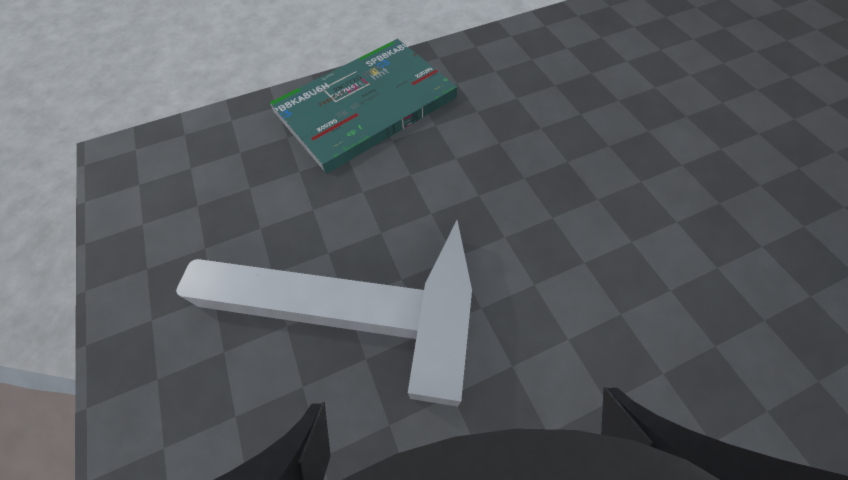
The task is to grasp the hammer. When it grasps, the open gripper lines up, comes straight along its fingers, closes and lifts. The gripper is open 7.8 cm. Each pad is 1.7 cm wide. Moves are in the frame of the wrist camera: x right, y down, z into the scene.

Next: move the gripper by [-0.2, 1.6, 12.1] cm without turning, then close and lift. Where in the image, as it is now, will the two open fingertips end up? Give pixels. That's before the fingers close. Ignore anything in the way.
[375, 355] and [505, 348]

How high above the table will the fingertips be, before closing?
1.3 cm

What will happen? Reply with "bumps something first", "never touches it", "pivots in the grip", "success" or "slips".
success
